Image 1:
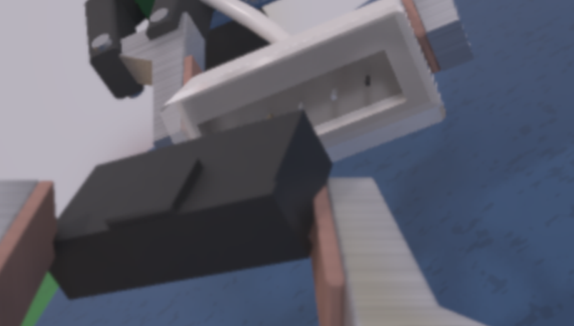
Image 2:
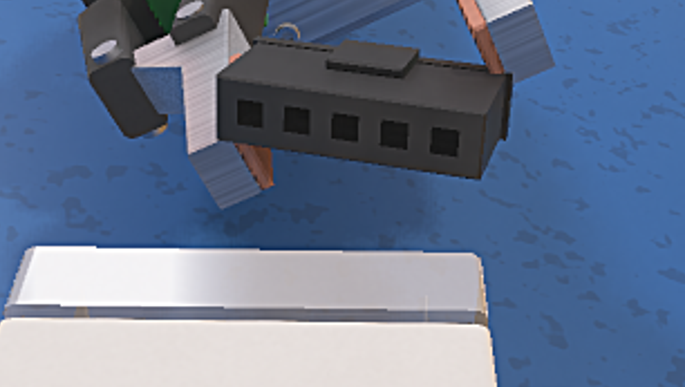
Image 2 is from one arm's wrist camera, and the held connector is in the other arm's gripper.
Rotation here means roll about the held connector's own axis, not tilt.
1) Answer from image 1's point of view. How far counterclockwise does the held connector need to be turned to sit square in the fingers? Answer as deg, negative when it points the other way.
-28
